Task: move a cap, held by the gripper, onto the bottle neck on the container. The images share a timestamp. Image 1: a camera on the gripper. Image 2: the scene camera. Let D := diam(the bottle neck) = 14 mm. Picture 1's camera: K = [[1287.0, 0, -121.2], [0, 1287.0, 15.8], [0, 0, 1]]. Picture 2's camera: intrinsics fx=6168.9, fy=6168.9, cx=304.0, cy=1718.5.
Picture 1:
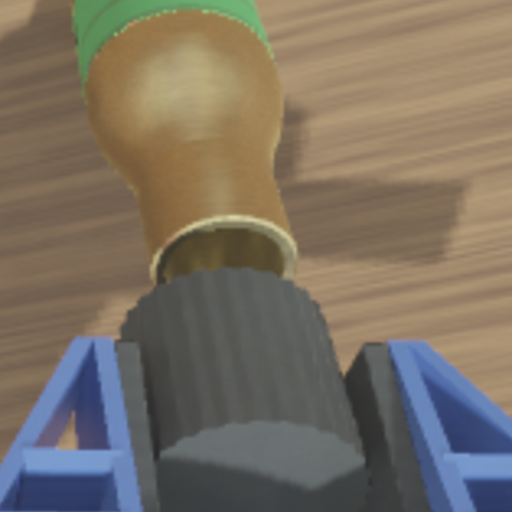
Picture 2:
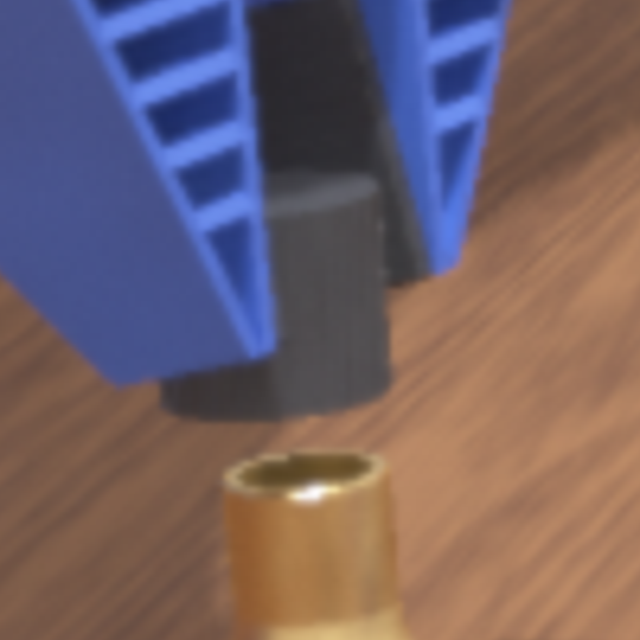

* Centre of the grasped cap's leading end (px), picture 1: (220, 337)
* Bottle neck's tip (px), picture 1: (225, 269)
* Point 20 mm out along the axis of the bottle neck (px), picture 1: (269, 447)
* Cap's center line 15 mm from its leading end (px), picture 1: (249, 476)
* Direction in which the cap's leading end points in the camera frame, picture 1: [0.05, -0.59, 0.81]
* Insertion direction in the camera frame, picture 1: [0.03, -0.59, 0.81]
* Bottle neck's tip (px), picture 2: (305, 471)
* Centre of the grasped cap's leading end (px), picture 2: (276, 395)
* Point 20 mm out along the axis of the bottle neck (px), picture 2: (284, 228)
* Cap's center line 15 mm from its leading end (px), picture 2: (262, 212)
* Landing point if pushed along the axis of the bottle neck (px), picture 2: (283, 465)
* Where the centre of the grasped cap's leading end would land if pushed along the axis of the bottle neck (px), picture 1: (209, 290)
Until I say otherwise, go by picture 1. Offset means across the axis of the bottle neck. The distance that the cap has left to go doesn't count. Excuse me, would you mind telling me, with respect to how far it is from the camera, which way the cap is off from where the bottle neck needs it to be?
Too far from the camera
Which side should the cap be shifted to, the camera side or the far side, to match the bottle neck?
The camera side, 3 mm.
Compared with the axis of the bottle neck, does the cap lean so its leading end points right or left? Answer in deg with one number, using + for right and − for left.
1
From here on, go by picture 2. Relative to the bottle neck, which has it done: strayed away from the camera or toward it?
away
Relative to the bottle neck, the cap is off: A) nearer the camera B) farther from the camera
B
